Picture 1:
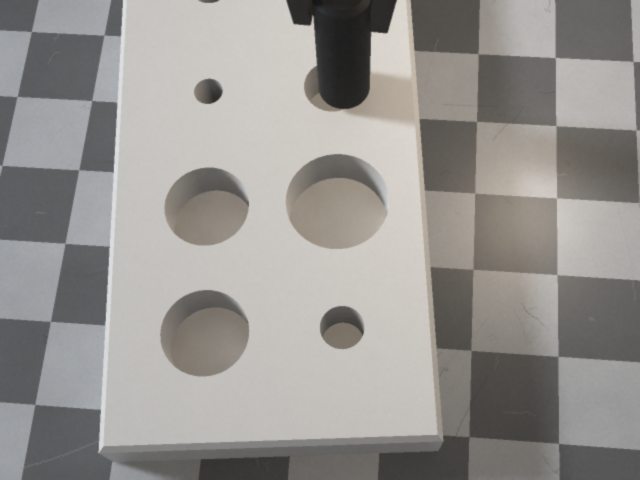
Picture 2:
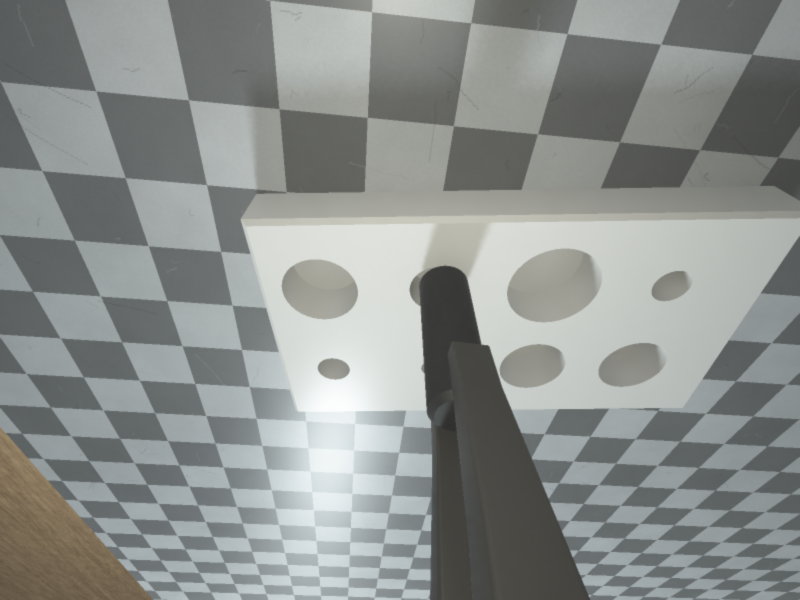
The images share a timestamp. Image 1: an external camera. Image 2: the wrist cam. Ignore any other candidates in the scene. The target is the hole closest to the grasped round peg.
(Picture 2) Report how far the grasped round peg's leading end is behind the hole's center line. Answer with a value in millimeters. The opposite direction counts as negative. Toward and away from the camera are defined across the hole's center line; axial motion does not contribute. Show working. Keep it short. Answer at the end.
Picture 2: leading end at [443, 282], hole at [436, 289]
Picture 1: leading end at [344, 89], hole at [332, 85]
Let g be the gap along the axis, d the offset away from picture 2's camera, and s the offset to the right in picture 2
s ≈ 2.9 mm
In picture 2 it looks -2.3 mm out along the axis: 0.61 g + 0.79 d - 0.01 s = -2.3
In picture 1 it looks 4.2 mm across the axis (right is positive): -0.99 d + 0.14 s = 4.2
Solving: g = 1.2 mm, d = -3.8 mm
Answer: -3.8
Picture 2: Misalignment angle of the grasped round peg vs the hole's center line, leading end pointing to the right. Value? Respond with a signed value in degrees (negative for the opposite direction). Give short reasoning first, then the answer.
Leading end at [443, 282]
30 mm back along its center line: [450, 335]
If it were straight, that would be at [450, 335]
The difference has a component of 0.0 px to the right
At about 2.97 px/mm, that's 0.0 / 2.97 = 0.0 mm
Its back end leans asin(0.0 / 30) = 0° that way
Answer: 0
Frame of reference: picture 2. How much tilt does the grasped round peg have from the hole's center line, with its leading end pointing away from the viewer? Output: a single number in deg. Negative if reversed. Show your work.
Leading end at [443, 282]
30 mm back along its center line: [450, 335]
If it were straight, that would be at [450, 335]
The difference has a component of 0.0 px toward the viewer
At about 2.12 px/mm, that's 0.0 / 2.12 = 0.0 mm
Its back end leans asin(0.0 / 30) = 0° that way
Answer: 0
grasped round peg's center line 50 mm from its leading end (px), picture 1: [342, 11]
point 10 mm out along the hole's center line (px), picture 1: [332, 72]
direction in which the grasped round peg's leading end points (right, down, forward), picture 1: [0.04, 0.36, 0.93]
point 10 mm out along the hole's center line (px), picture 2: [438, 305]
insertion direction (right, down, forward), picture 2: [0.00, -0.63, 0.78]
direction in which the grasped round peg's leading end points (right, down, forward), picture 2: [0.00, -0.63, 0.78]
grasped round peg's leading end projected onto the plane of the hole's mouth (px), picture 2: [442, 281]
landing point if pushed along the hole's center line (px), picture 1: [344, 90]
